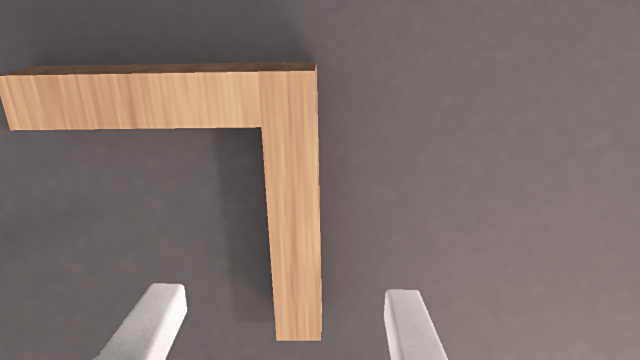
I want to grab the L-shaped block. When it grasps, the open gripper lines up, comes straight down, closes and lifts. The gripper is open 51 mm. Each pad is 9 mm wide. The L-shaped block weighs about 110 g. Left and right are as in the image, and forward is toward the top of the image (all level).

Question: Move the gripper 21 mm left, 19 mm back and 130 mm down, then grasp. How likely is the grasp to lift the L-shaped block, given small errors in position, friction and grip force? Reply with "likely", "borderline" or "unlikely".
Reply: borderline

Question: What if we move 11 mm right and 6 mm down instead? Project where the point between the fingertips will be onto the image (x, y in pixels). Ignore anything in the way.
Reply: (326, 288)

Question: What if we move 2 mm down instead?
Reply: (285, 297)

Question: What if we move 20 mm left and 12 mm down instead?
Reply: (218, 274)
